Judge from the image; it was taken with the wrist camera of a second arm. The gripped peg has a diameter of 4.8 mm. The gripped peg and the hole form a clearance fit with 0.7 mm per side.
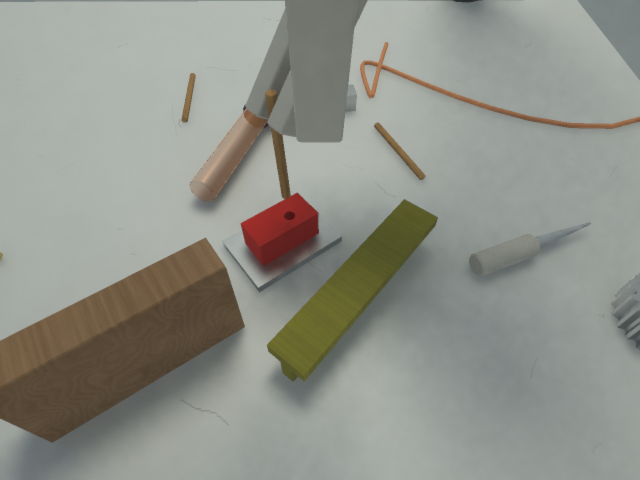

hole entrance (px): (289, 215)
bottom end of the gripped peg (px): (286, 196)
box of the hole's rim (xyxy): [283, 211, 294, 219]
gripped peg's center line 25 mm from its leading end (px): (280, 159)
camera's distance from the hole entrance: 23.5 cm
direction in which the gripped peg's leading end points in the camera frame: [0.05, 0.61, 0.79]
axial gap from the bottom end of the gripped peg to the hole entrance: 16.3 mm
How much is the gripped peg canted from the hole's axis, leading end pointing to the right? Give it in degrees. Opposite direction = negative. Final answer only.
2
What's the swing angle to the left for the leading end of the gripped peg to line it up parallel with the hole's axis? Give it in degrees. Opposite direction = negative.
2
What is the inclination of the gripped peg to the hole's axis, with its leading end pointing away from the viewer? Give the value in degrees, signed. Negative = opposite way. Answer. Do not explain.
0
